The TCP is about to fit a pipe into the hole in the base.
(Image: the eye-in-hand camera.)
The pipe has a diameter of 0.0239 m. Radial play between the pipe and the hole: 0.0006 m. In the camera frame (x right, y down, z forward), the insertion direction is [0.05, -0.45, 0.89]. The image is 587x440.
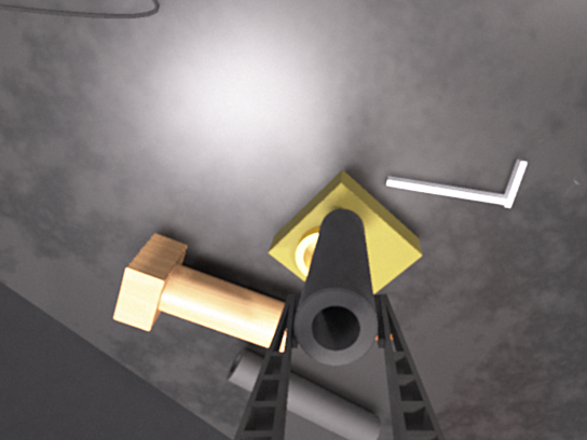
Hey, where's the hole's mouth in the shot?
[324, 258]
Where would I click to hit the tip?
[342, 230]
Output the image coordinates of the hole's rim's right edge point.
[346, 260]
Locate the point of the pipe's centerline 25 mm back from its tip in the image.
[341, 242]
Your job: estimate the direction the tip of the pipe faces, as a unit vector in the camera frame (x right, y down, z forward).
[0.03, -0.20, 0.98]
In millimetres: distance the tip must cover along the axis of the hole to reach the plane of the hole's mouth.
4.7 mm
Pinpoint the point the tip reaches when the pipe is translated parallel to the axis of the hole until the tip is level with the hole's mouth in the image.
[342, 226]
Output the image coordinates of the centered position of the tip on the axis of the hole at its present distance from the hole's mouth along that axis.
[324, 262]
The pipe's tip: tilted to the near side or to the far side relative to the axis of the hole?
far side
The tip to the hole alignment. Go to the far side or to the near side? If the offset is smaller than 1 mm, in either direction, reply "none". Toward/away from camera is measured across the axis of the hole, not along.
far side
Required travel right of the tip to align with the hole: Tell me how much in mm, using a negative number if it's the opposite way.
-8.0
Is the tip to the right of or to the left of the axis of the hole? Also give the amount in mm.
8.0 mm right
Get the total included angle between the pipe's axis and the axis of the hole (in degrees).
15.3
